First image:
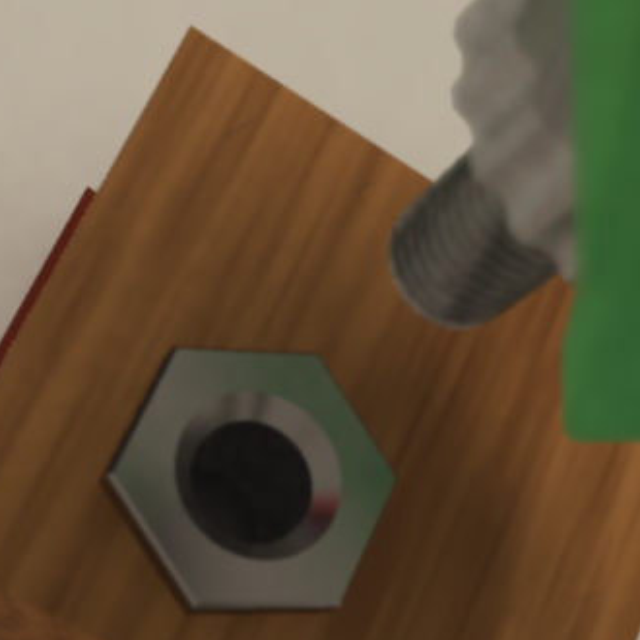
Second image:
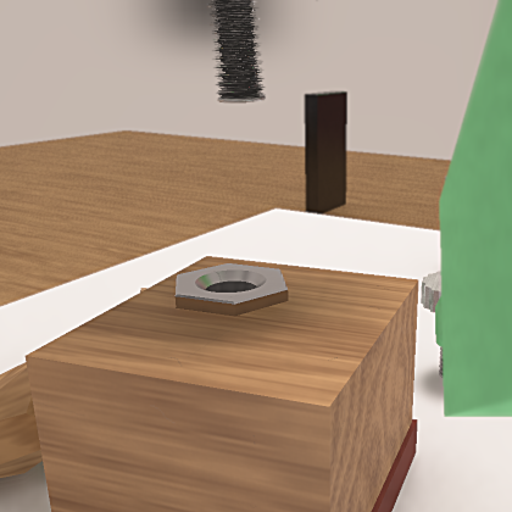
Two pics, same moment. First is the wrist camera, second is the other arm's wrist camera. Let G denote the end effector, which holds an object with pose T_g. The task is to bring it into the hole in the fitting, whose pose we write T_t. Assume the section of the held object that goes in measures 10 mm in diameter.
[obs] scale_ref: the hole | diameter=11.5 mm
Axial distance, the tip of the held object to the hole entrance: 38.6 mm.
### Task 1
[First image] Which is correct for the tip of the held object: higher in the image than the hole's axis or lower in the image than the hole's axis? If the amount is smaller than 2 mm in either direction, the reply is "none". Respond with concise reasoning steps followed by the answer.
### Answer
Leading end at (449, 263), hole at (259, 475)
Gap along the axis ≈ 38.6 mm
Pushed straight in, it lands at (268, 432)
Its miss has a component of 44.2 px up in the image
Scale that way ≈ 10.82 px/mm
Offset = 44.2 / 10.82 = 4.1 mm
So: higher
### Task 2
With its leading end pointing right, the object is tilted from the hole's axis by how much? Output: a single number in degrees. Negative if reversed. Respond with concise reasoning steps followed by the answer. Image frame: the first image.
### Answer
Leading end at (449, 263)
10 mm back along its center line: (516, 210)
If it were straight, that would be at (514, 203)
The difference has a component of 2.5 px right
At about 14.23 px/mm, that's 2.5 / 14.23 = 0.2 mm
Its back end leans asin(0.2 / 10) = 1° that way, so its leading end points left
So: -1
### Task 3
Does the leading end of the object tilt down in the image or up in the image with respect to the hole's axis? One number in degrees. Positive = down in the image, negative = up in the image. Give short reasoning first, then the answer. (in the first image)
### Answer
Leading end at (449, 263)
10 mm back along its center line: (516, 210)
If it were straight, that would be at (514, 203)
The difference has a component of 6.7 px down in the image
At about 14.45 px/mm, that's 6.7 / 14.45 = 0.5 mm
Its back end leans asin(0.5 / 10) = 3° that way, so its leading end points up in the image
So: -3
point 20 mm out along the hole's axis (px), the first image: (341, 403)
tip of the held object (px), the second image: (241, 100)
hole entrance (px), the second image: (230, 280)
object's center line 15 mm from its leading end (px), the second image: (234, 20)
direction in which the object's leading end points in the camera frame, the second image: [0.02, 0.93, 0.36]
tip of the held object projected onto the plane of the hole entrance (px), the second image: (249, 281)
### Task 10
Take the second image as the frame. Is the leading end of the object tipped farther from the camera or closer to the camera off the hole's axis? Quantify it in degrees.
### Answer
farther, 1°
